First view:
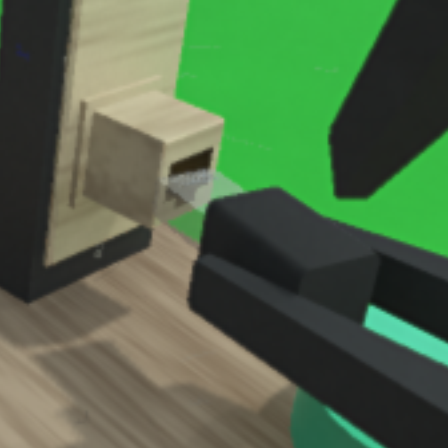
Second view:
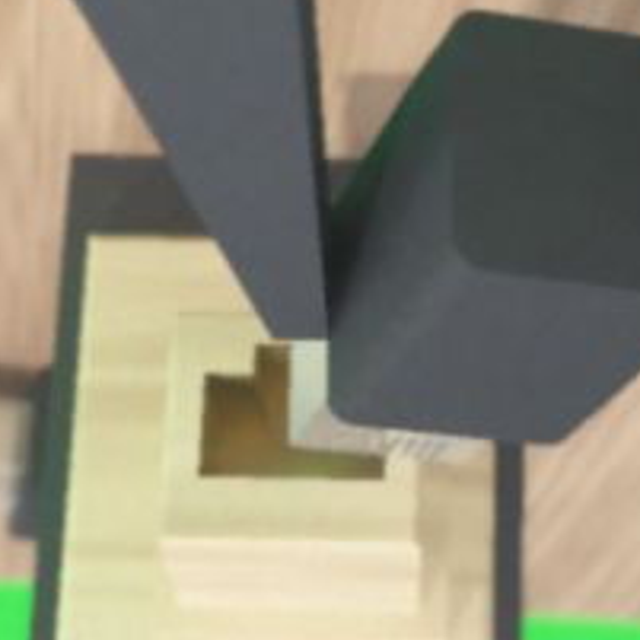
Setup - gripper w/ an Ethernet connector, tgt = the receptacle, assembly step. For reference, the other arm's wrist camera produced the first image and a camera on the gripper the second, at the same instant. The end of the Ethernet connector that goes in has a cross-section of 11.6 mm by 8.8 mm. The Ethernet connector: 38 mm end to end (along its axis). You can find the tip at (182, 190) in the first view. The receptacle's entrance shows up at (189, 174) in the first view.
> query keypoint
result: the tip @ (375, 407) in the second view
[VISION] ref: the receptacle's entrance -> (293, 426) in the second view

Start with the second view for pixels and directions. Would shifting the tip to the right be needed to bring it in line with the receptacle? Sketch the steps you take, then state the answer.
Tip at (375, 407), receptacle at (293, 426)
Gap along the axis ≈ 2.7 mm
Pushed straight in, it lands at (376, 422)
Its miss has a component of 82.6 px to the right
Scale that way ≈ 15.1 px/mm
Offset = 82.6 / 15.1 = 5.5 mm
So: No

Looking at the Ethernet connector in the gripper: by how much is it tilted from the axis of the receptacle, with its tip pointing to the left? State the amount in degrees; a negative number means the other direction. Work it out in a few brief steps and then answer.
Tip at (375, 407)
30 mm back along its center line: (536, 219)
If it were straight, that would be at (368, 207)
The difference has a component of 168.0 px to the right
At about 18.98 px/mm, that's 168.0 / 18.98 = 8.9 mm
Its tail end leans asin(8.9 / 30) = 17° that way, so its tip points to the left
So: 17

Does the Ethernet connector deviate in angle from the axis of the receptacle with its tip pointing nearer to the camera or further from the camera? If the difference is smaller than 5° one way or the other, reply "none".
none

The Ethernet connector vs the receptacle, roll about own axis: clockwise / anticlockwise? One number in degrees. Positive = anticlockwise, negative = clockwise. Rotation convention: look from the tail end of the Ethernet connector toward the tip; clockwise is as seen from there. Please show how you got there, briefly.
Across its tip, its midline runs from (289, 398) to (460, 417)
Matched to the receptacle, that would run from (289, 396) to (460, 418)
So it's rolled about 1° anticlockwise
So: 1

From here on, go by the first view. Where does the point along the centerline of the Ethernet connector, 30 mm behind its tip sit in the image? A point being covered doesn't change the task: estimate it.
(297, 277)

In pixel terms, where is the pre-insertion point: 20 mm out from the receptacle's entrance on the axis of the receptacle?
(286, 218)

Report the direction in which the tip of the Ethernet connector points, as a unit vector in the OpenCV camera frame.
[-0.47, -0.45, 0.76]

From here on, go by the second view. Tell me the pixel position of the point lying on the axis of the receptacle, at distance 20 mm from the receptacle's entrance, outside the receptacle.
(276, 308)

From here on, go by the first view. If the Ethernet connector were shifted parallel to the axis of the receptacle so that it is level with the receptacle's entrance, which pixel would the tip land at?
(169, 184)
